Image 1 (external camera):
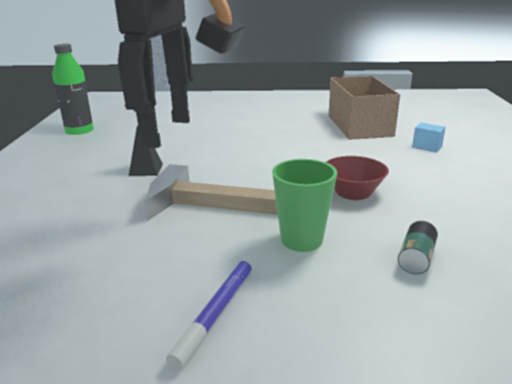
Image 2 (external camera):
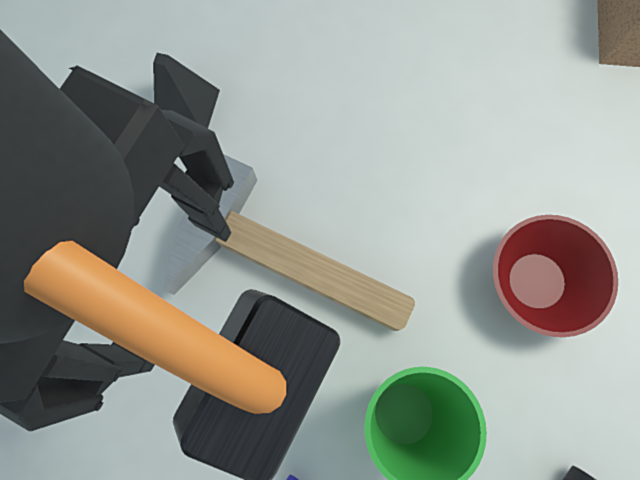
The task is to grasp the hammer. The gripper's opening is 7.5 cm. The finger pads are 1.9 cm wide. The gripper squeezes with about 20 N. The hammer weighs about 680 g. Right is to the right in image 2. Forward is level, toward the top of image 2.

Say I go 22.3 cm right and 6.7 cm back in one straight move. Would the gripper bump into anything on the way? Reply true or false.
false
